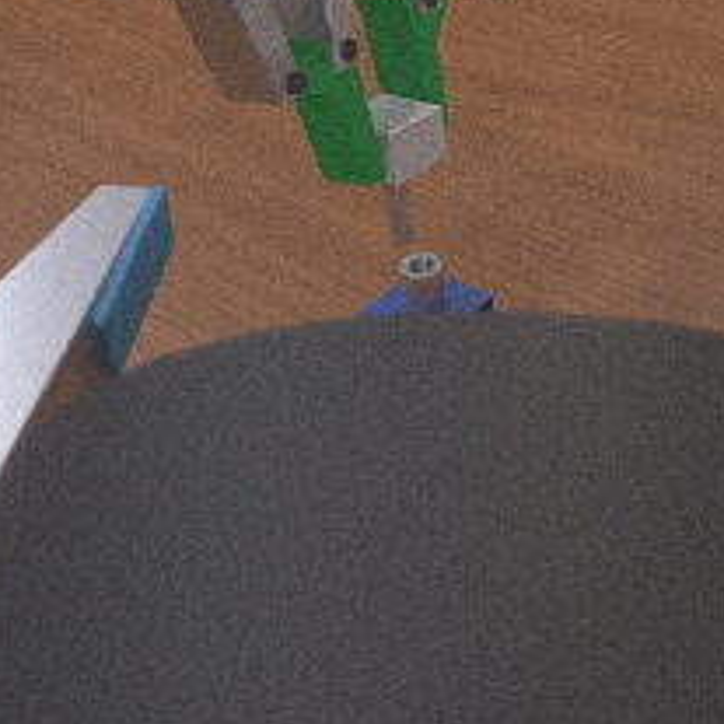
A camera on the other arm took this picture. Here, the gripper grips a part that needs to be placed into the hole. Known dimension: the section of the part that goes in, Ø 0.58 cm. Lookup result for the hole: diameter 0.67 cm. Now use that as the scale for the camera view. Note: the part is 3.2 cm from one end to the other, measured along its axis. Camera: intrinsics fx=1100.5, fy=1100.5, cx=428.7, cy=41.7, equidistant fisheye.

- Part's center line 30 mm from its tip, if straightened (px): (387, 126)
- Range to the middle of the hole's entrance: 26.6 cm
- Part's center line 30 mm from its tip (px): (386, 120)
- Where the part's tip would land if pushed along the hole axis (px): (409, 284)
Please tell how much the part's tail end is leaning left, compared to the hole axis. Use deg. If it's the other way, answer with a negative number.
0.0
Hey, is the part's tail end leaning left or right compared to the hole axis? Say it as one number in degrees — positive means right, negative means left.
0.0
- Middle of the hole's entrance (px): (420, 263)
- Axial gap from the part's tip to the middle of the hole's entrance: 13 mm
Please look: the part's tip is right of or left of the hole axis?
Left
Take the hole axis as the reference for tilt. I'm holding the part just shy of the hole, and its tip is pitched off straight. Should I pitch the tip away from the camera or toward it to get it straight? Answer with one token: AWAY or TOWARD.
AWAY
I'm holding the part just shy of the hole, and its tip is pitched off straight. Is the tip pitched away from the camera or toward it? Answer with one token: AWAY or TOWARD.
TOWARD
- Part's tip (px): (403, 240)
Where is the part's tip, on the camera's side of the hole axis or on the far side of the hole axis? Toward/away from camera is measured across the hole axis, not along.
Camera's side
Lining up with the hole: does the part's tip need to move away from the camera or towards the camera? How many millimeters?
Away, 7 mm
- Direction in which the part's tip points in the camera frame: [0.11, 0.94, 0.32]
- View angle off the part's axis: 61.2°
